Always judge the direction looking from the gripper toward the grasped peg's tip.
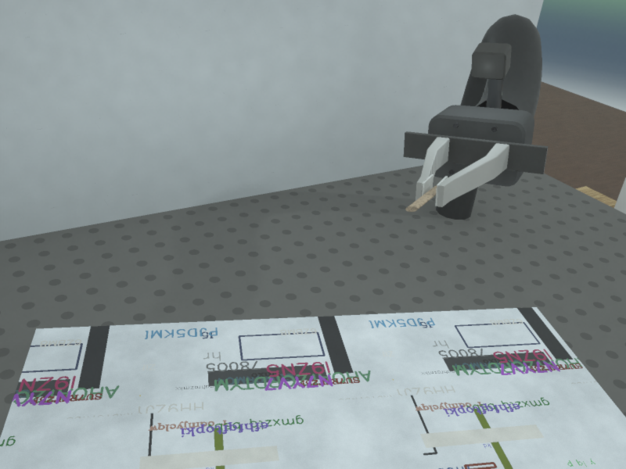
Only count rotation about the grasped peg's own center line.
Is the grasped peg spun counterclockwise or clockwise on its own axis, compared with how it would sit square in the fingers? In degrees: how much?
clockwise, 15°

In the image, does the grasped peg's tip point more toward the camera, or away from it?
toward
